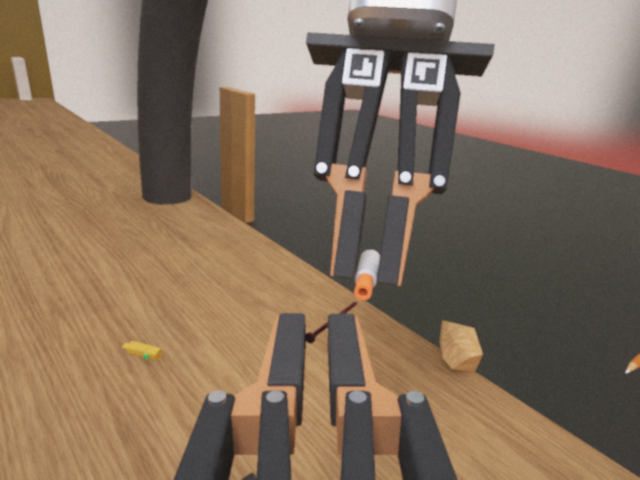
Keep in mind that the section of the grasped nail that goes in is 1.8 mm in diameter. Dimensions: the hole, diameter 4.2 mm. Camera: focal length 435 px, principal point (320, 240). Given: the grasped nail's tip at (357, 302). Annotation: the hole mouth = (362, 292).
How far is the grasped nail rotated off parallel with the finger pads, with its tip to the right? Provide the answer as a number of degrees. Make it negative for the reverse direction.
31

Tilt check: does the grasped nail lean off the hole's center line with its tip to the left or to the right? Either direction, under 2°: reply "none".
Right

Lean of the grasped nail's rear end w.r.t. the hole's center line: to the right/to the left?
Left

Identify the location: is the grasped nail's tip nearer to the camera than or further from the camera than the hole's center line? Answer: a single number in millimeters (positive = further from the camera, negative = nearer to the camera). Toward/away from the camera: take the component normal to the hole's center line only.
0.3

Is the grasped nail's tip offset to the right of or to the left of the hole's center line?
Left
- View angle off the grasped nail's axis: 34°
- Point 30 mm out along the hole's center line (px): (355, 324)
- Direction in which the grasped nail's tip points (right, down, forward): [0.51, -0.22, 0.83]
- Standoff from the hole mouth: 10.1 mm
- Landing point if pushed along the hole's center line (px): (359, 292)
